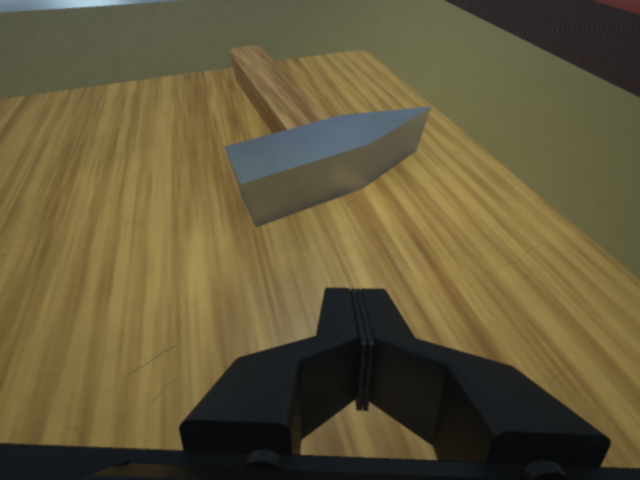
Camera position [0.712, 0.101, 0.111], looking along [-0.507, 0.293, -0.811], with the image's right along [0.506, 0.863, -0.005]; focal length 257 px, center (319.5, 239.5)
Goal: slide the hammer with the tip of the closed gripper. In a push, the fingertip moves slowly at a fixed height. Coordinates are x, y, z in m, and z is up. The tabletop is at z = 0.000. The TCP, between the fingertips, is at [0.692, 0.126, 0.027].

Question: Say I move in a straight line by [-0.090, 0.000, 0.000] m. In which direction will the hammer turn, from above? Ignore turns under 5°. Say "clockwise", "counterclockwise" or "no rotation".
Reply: clockwise

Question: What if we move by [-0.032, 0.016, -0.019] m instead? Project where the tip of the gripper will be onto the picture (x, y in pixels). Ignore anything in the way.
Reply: [339, 254]

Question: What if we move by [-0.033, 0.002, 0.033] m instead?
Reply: [309, 179]
